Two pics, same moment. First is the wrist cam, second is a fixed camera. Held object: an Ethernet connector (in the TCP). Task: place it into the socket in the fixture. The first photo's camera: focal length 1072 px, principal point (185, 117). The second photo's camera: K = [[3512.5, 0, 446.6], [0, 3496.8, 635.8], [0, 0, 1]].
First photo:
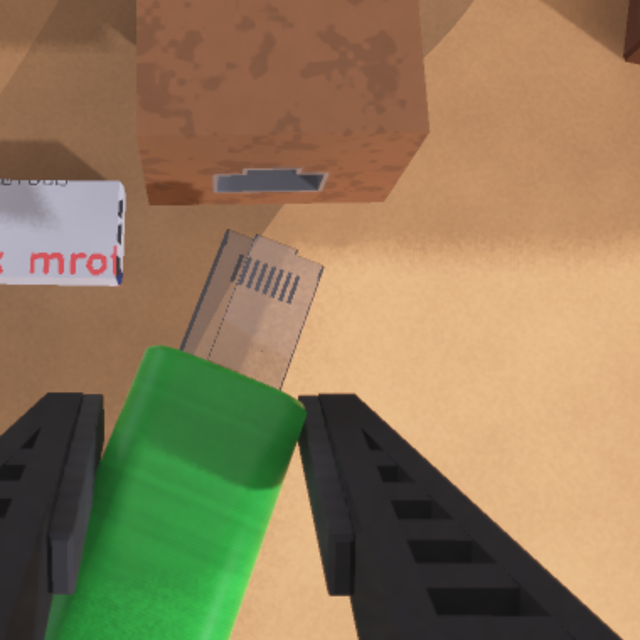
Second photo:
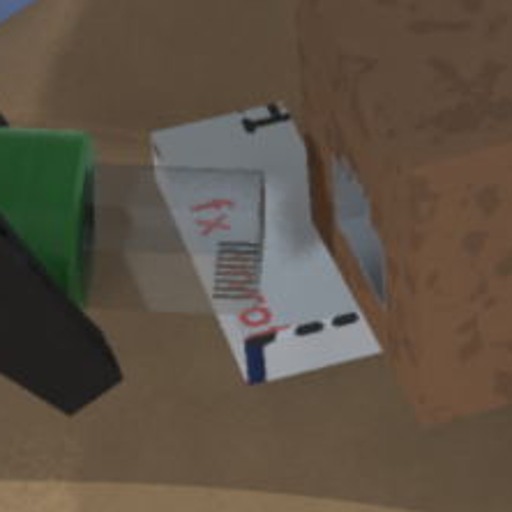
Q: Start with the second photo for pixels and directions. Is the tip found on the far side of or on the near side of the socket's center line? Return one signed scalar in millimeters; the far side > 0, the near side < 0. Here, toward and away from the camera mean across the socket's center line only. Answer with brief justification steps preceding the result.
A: The second photo: tip at (261, 242), socket at (359, 232)
The first photo: tip at (273, 253), socket at (269, 182)
Let g be the gap along the axis, d the offset away from the second photo's camera, and s the offset downward in the second photo
s ≈ -1.4 mm
In the second photo it looks 8.4 mm out along the axis: 0.97 g + 0.22 d = 8.4
In the first photo it looks 0.2 mm across the axis (right is positive): -0.79 d + 0.61 s = 0.2
Solving: g = 9.0 mm, d = -1.3 mm
Answer: -1.3
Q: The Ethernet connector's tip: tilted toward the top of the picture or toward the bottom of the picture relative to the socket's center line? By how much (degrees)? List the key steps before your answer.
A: Tip at (261, 242)
20 mm back along its center line: (29, 233)
If it were straight, that would be at (38, 302)
The difference has a component of 69.7 px toward the top of the picture
At about 11.75 px/mm, that's 69.7 / 11.75 = 5.9 mm
Its back end leans asin(5.9 / 20) = 17° that way, so its tip points toward the bottom of the picture
Answer: 17° down
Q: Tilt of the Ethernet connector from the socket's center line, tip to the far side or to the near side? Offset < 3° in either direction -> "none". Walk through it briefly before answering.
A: If it were straight, the Ethernet connector would be seen about 79° from end-on
It's seen about 93° from end-on
Its back end leans 93 - 79 = 14° to the far side, so its tip points to the near side
Answer: Near side
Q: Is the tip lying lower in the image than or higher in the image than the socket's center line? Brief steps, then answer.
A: Tip at (261, 242), socket at (359, 232)
Gap along the axis ≈ 8.9 mm
Pushed straight in, it lands at (358, 216)
Its miss has a component of 15.9 px toward the top of the picture
Scale that way ≈ 11.54 px/mm
Offset = 15.9 / 11.54 = 1.4 mm
Answer: Higher
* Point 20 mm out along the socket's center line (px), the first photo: (275, 354)
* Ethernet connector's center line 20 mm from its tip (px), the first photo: (210, 422)
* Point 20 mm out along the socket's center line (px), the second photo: (140, 291)
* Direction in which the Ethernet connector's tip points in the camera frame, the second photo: [1.00, 0.04, 0.00]
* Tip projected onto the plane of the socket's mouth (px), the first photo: (270, 178)
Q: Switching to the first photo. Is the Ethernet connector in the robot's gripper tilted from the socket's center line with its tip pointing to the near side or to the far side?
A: Far side
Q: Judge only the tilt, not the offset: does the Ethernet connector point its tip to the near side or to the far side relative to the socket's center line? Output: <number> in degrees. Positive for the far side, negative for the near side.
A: 5
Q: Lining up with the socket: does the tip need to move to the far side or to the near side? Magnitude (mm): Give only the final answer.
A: 1.9 mm to the far side
